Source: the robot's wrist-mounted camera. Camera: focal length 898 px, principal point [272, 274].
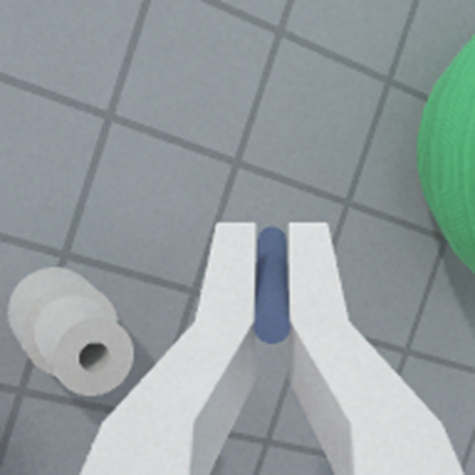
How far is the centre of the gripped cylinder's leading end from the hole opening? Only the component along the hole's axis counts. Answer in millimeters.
8.8 mm
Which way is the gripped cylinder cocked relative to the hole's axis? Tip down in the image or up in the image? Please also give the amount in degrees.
up, 9°
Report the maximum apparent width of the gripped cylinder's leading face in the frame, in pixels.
29 px
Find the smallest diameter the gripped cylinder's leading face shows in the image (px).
27 px
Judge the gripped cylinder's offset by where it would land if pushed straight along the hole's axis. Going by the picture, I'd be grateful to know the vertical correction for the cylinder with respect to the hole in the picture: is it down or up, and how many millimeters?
Down, 18.0 mm
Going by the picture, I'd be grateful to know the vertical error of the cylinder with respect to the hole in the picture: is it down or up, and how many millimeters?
Up, 18.0 mm
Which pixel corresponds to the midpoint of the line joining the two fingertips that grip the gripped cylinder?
[272, 255]
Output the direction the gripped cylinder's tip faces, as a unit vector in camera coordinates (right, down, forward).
[0.00, -0.36, 0.93]
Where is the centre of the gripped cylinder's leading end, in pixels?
[272, 240]
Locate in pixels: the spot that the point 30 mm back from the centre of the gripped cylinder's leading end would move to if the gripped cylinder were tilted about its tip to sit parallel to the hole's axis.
[371, 277]
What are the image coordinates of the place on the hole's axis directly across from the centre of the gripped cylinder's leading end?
[108, 373]
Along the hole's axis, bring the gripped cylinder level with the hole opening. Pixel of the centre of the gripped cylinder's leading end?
[249, 232]
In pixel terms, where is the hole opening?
[94, 357]
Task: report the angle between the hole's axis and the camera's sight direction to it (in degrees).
21°
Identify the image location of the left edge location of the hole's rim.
[78, 359]
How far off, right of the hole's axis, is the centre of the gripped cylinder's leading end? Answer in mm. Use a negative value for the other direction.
26.5
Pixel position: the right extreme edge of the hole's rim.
[109, 355]
